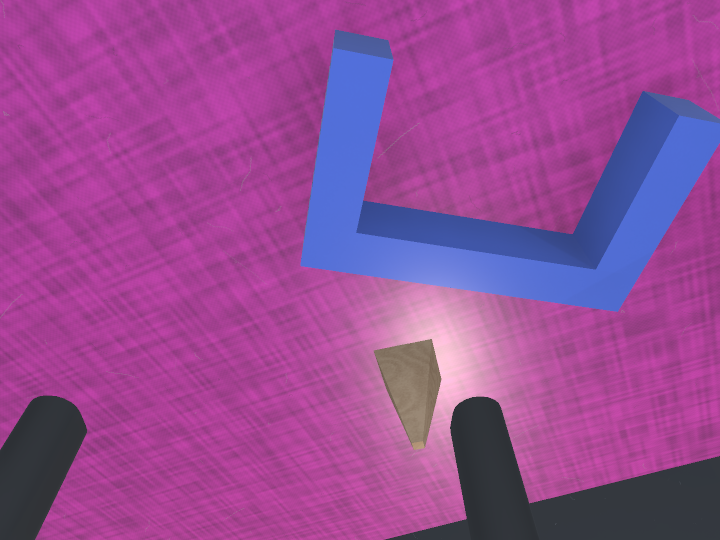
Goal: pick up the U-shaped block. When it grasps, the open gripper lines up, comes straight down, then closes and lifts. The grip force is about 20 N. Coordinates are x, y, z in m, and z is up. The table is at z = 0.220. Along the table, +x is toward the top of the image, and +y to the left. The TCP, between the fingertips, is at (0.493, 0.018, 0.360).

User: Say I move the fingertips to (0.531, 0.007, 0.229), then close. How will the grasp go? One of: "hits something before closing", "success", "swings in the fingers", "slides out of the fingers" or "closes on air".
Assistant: success
